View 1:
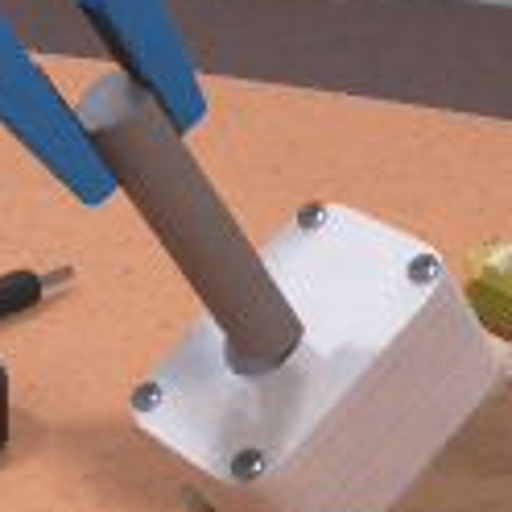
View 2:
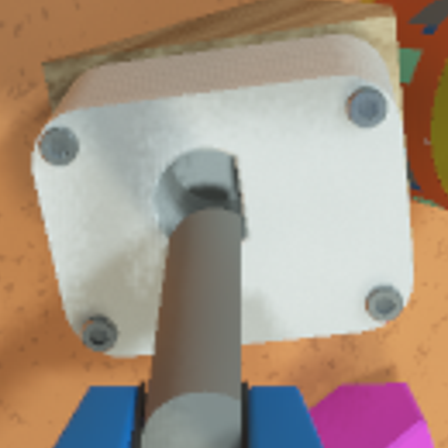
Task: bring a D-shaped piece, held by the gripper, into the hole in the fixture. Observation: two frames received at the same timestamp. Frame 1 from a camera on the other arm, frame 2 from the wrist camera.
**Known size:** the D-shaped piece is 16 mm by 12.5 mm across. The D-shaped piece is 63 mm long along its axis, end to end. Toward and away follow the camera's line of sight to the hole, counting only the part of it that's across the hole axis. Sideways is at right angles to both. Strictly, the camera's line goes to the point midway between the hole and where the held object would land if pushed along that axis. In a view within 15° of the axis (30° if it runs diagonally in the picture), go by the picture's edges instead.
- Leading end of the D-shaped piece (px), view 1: [270, 328]
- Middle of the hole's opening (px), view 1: [262, 337]
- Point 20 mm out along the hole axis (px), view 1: [214, 274]
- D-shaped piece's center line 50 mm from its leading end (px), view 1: [149, 149]
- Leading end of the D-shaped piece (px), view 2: [214, 253]
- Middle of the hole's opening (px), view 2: [208, 202]
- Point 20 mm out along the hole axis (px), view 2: [199, 245]
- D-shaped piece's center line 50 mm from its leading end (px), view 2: [207, 397]
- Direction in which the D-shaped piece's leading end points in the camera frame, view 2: [0.00, -0.50, 0.87]
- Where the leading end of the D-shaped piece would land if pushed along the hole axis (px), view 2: [216, 239]
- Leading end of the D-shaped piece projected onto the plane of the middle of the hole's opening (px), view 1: [284, 348]
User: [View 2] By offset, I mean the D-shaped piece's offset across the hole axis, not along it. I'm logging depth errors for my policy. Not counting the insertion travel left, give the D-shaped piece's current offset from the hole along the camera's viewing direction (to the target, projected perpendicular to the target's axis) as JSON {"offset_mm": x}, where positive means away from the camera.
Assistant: {"offset_mm": 6}
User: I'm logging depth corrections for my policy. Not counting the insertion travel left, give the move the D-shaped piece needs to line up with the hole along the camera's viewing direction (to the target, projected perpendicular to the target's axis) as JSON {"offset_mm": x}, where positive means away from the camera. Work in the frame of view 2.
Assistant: {"offset_mm": -6}
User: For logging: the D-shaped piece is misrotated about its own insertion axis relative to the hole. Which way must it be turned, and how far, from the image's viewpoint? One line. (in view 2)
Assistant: counterclockwise 8 degrees
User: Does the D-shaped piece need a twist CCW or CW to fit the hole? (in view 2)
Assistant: It needs an 8° twist CCW.
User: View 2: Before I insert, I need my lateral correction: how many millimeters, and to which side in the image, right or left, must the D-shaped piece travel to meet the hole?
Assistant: 3 mm, left
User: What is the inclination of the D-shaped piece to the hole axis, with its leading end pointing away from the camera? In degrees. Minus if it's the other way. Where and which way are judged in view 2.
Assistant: 0
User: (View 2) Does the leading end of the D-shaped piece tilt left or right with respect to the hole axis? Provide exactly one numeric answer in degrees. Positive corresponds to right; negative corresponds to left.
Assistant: -2
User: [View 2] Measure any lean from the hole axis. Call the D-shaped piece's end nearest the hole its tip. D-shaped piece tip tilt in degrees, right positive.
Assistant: -2
